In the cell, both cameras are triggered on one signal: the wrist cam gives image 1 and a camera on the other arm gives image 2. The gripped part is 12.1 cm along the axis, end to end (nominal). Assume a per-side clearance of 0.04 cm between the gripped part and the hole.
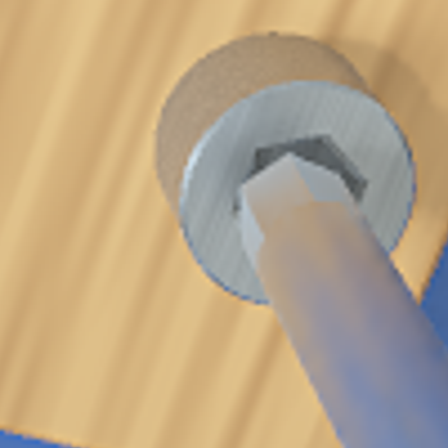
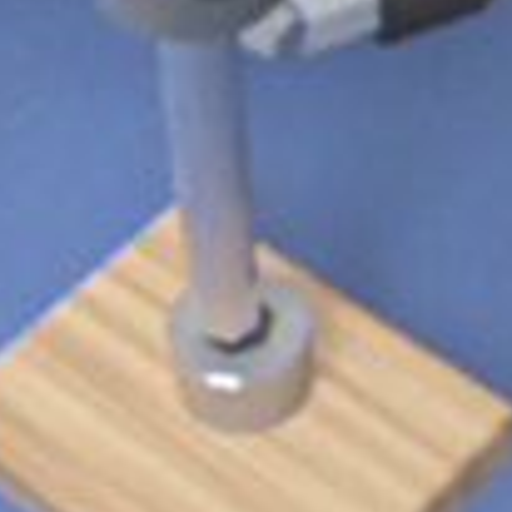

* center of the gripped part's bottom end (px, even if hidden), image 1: (288,204)
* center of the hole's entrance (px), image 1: (300,198)
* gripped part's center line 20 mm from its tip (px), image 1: (350,316)
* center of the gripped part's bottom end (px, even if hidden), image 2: (225,317)
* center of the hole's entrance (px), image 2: (237,322)
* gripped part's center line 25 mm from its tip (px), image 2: (214,199)
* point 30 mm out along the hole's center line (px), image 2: (218,179)
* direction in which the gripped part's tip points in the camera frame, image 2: [0.05, 0.65, 0.76]
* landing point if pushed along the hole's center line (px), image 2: (227,330)
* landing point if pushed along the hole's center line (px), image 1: (280,191)
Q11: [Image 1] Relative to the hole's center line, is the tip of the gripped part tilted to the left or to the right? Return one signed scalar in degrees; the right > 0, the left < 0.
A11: 0
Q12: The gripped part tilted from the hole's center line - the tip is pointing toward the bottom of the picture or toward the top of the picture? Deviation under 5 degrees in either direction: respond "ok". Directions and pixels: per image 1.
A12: ok
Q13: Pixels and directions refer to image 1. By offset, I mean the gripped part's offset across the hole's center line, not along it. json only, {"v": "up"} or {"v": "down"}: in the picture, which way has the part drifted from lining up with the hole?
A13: {"v": "up"}
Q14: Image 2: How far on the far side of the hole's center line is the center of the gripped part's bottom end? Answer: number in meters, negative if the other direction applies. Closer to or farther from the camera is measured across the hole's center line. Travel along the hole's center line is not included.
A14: -0.0012
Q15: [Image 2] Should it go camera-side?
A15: No.
